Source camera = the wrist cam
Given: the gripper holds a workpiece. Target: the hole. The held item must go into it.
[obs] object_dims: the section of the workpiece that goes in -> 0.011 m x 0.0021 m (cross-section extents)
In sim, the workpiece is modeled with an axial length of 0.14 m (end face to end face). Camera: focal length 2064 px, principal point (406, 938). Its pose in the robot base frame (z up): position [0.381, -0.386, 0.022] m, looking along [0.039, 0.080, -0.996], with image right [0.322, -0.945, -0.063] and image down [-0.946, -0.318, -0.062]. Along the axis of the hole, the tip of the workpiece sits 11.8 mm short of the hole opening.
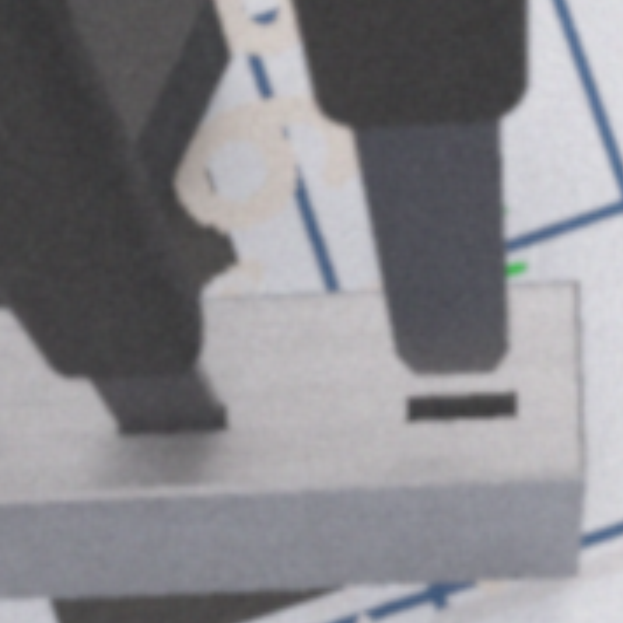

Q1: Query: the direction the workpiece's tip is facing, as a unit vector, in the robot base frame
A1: [0.00, 0.00, -1.00]
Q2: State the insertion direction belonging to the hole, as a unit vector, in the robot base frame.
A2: [0.00, 0.00, -1.00]
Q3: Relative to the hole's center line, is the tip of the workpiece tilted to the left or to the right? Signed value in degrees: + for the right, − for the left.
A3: 0
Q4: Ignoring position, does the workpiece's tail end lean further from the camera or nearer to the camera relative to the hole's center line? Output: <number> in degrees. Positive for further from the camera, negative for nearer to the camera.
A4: 0
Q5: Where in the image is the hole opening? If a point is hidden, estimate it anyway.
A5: (461, 406)
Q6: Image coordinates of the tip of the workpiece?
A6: (455, 370)
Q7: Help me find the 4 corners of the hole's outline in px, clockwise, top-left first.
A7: (405, 395), (517, 390), (518, 418), (405, 423)
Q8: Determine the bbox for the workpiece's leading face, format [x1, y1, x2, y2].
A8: [416, 363, 494, 377]
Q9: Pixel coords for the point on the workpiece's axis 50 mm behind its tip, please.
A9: (429, 146)
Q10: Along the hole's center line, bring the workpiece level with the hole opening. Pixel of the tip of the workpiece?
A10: (460, 407)
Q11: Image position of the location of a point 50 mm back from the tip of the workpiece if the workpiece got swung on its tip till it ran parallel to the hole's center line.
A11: (429, 147)
